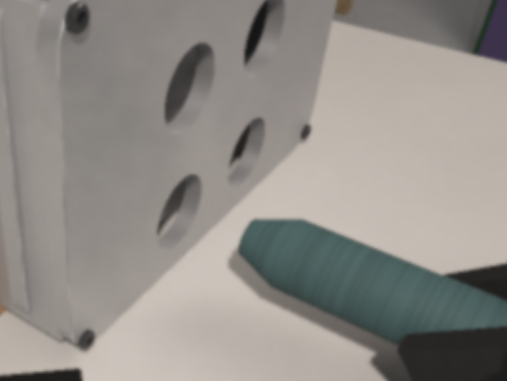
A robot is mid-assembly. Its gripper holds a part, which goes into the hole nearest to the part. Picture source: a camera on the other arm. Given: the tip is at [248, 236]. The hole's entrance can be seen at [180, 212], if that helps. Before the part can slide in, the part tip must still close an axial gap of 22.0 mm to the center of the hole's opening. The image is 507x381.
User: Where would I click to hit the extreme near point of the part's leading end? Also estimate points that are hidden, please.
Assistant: [242, 234]
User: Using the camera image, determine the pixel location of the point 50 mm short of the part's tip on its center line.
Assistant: [421, 311]
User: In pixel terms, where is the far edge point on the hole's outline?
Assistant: [194, 218]
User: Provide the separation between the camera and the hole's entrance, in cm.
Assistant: 21.9 cm
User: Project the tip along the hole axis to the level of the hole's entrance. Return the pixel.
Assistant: [184, 209]
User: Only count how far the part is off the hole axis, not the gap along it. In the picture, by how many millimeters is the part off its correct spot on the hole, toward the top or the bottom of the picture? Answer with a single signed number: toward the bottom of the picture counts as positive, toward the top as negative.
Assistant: -1.4 mm
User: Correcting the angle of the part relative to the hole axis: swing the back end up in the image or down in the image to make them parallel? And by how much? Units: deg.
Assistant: 0.0°
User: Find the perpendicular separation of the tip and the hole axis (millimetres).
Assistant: 2.4 mm
